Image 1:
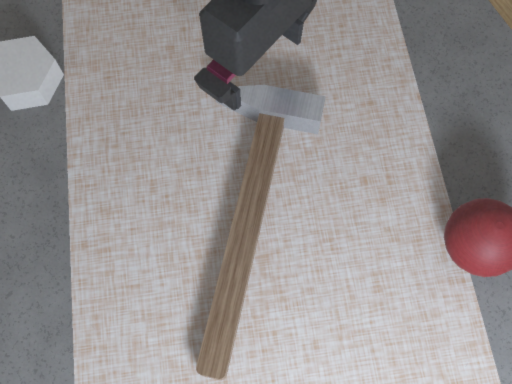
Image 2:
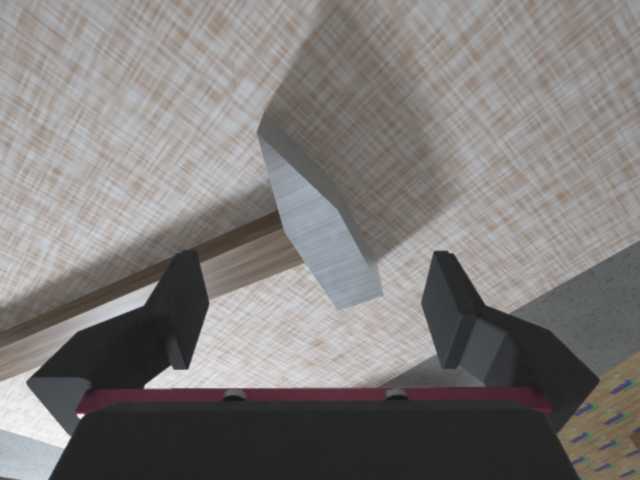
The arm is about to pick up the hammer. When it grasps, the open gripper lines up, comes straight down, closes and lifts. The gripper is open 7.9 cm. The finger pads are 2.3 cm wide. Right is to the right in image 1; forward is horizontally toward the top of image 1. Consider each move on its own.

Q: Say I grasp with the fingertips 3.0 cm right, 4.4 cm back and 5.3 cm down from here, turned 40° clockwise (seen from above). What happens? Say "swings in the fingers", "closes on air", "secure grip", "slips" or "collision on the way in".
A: collision on the way in

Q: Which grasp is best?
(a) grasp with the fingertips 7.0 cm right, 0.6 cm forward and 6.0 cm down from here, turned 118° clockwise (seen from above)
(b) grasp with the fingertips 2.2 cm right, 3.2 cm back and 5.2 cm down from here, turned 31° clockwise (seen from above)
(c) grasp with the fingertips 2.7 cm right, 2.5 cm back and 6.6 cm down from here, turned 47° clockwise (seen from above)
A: (c)

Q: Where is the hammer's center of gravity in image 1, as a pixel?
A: (274, 123)

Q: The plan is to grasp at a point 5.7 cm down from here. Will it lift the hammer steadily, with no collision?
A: Yes

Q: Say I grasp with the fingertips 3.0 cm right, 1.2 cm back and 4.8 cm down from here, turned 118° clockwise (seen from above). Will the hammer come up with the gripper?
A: Yes

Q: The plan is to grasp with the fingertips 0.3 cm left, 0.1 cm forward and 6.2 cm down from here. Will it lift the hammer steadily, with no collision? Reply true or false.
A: true

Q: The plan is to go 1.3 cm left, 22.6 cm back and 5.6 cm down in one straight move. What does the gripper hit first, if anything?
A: The hammer

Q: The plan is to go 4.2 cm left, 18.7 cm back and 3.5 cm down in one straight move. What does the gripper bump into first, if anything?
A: Nothing

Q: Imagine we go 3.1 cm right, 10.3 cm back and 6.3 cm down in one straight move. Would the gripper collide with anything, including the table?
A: Yes.
